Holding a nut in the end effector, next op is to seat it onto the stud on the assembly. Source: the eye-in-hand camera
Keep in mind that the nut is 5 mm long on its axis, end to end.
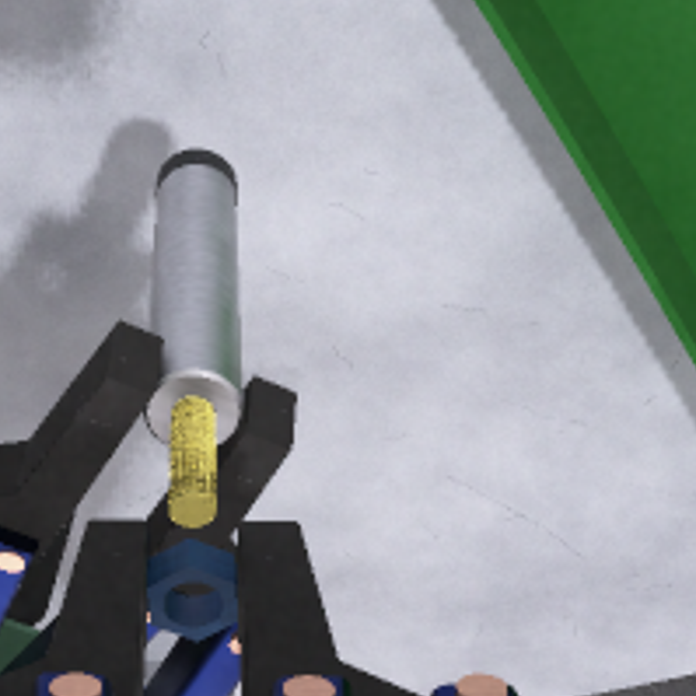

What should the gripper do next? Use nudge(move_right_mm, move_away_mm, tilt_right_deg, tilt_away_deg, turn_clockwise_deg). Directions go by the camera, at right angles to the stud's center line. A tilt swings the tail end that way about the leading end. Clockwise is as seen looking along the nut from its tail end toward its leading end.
nudge(-0.2, 4.3, 0, 0, 0)
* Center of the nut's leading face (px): [193, 574]
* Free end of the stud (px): [192, 510]
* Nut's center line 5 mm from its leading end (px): [193, 604]
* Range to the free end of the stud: 18.6 cm
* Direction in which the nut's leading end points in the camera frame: [-0.04, -0.52, 0.85]
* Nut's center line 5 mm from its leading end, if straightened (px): [193, 604]
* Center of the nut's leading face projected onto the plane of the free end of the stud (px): [194, 482]
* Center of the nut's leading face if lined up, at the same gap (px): [191, 602]
